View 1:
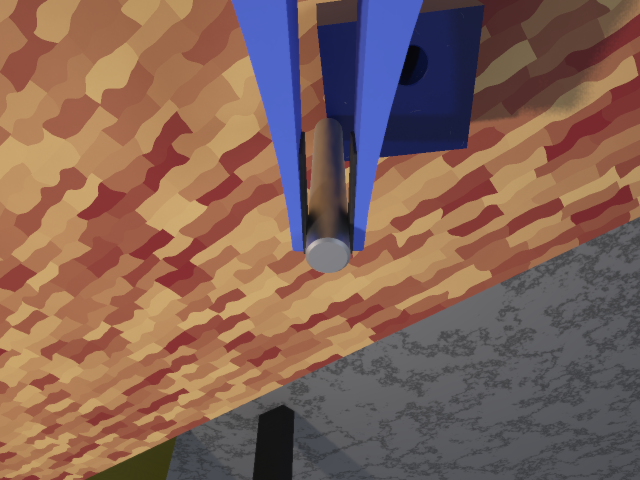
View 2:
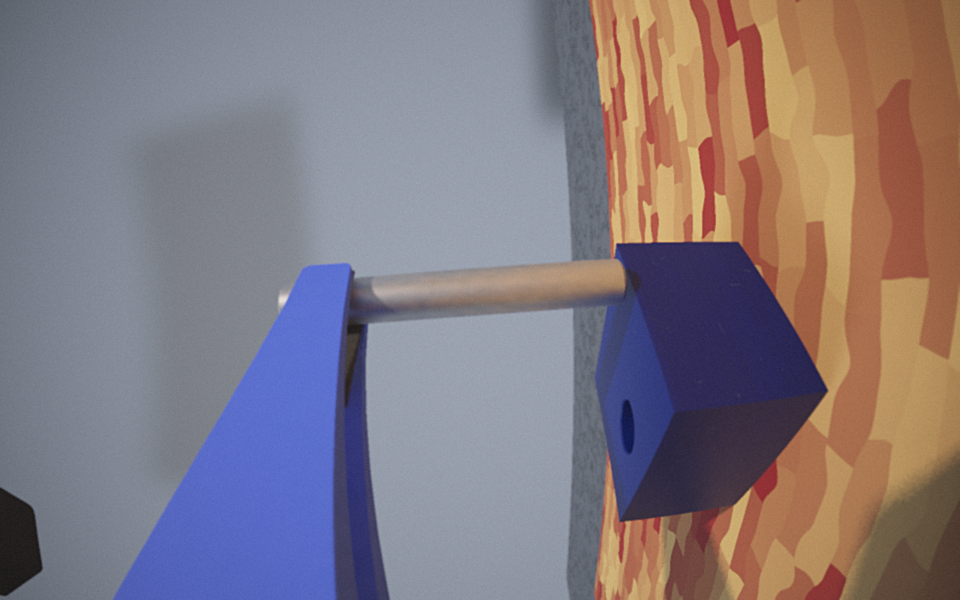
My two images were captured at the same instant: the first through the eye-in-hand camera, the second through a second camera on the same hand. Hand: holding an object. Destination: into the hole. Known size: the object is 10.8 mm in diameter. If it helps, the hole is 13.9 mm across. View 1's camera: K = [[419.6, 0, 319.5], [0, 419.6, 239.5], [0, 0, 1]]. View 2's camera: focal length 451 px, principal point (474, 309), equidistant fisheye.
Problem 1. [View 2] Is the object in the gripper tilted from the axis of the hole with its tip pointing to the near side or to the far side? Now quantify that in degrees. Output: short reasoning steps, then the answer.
If it were straight, the object would be seen about 75° from end-on
It's seen about 72° from end-on
Its back end leans 75 - 72 = 3° to the near side, so its tip points to the far side
Final answer: far side, 3 degrees
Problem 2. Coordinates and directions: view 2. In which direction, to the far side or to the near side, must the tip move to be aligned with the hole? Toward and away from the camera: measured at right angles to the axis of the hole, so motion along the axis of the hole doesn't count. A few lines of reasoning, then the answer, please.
View 2: tip at (620, 281), hole at (626, 426)
View 1: tip at (328, 130), hole at (408, 66)
Let g be the gap along the axis, d the offset away from view 2's camera, and s the offset downward in view 2
s ≈ -35.3 mm
In view 2 it looks -1.6 mm out along the axis: 0.97 g + 0.25 d + 0.04 s = -1.6
In view 1 it looks 3.5 mm out along the axis: 0.36 g + 0.87 d - 0.34 s = 3.5
Solving: g = 2.6 mm, d = -10.8 mm
Final answer: far side
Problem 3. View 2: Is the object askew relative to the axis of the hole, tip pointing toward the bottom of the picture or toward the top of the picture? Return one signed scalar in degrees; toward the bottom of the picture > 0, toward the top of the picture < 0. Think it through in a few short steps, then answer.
Tip at (620, 281)
50 mm back along its center line: (404, 297)
If it were straight, that would be at (406, 291)
The difference has a component of 7.5 px toward the bottom of the picture
At about 4.29 px/mm, that's 7.5 / 4.29 = 1.7 mm
Its back end leans asin(1.7 / 50) = 2° that way, so its tip points toward the top of the picture
Final answer: -2
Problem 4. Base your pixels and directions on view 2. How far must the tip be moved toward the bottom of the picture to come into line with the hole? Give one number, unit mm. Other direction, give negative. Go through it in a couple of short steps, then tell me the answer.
Tip at (620, 281), hole at (626, 426)
Gap along the axis ≈ 2.5 mm
Pushed straight in, it lands at (630, 281)
Its miss has a component of 145.8 px toward the top of the picture
Scale that way ≈ 4.13 px/mm
Offset = 145.8 / 4.13 = 35.3 mm
Final answer: 35.3
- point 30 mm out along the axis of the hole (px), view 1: (425, 98)
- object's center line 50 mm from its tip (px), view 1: (328, 195)
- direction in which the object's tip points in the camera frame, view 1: [0.02, -0.59, 0.81]
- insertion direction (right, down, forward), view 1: [-0.01, -0.64, 0.77]
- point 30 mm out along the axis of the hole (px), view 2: (509, 434)
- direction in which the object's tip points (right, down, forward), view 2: [1.00, -0.07, 0.00]
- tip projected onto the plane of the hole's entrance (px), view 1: (328, 127)
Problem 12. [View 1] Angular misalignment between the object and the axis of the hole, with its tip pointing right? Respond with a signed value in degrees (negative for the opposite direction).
1
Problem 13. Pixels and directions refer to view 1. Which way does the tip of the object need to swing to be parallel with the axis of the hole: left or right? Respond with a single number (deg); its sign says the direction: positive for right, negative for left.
-1
